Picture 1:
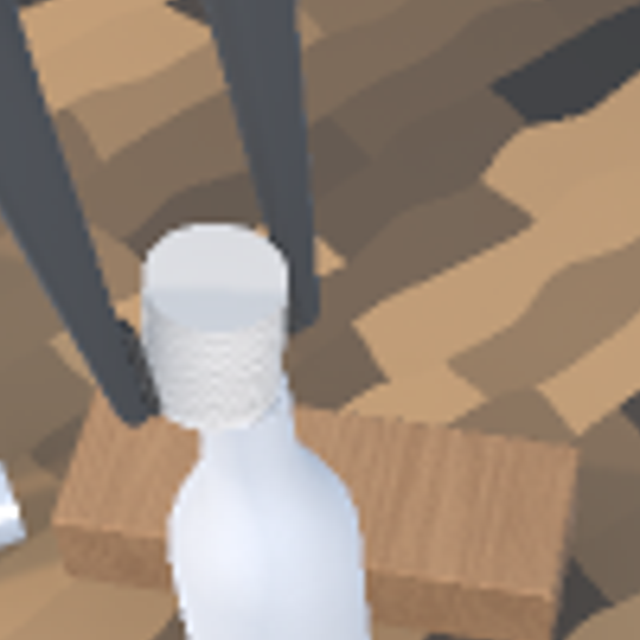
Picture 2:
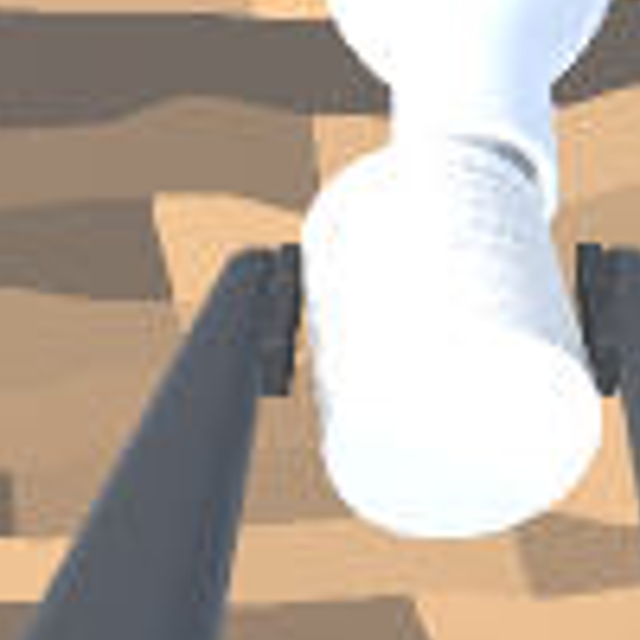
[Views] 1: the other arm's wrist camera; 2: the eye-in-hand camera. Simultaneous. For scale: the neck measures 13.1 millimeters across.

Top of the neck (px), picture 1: (240, 388)
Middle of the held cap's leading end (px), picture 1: (211, 377)
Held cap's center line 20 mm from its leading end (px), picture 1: (215, 280)
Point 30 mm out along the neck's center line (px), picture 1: (219, 252)
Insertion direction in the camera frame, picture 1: [-0.03, 0.57, 0.82]
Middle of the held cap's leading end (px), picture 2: (423, 239)
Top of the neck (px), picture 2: (475, 193)
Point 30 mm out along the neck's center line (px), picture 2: (483, 471)
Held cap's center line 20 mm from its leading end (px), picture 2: (462, 428)
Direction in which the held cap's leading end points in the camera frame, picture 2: [-0.14, -0.49, 0.86]
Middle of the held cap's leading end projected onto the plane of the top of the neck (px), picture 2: (423, 193)
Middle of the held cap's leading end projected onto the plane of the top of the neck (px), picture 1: (215, 402)
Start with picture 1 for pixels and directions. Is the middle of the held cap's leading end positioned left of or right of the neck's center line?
Left
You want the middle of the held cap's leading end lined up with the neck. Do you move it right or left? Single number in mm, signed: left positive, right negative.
-3.6
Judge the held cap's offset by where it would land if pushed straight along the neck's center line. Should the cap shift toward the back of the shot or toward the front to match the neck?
Toward the back
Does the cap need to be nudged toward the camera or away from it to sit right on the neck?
Away from it
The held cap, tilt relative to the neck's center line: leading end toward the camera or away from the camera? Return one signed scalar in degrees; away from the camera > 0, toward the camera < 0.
-2.2
